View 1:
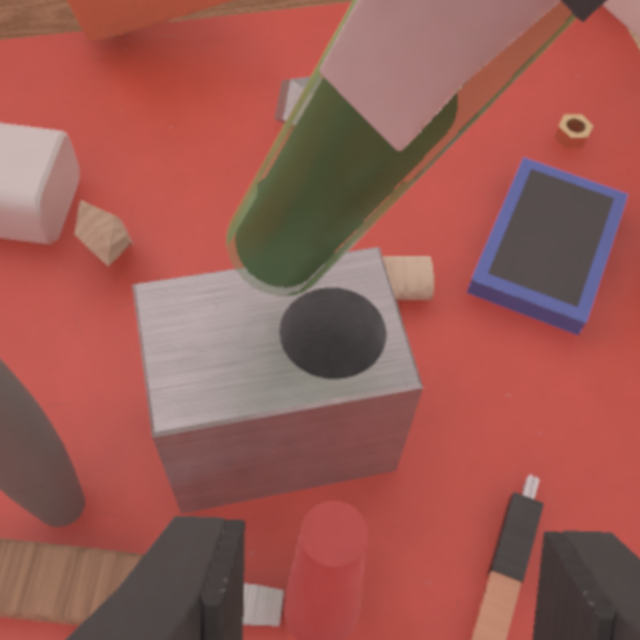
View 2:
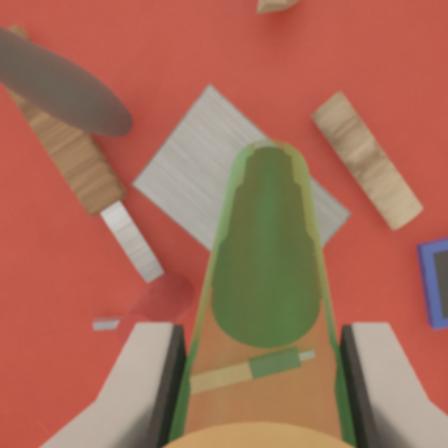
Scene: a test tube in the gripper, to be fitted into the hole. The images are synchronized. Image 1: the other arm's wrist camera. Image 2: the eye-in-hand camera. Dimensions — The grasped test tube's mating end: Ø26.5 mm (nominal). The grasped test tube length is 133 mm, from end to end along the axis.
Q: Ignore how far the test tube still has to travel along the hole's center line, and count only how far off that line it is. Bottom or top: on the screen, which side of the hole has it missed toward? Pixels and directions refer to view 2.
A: top

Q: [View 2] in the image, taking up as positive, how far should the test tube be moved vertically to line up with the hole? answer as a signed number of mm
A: -18.5 mm

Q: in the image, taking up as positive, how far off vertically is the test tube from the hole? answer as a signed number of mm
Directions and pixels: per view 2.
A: +18.5 mm

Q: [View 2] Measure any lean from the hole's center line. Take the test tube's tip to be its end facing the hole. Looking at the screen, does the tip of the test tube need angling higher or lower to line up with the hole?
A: Lower

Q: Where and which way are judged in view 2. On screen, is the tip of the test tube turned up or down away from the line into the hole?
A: up
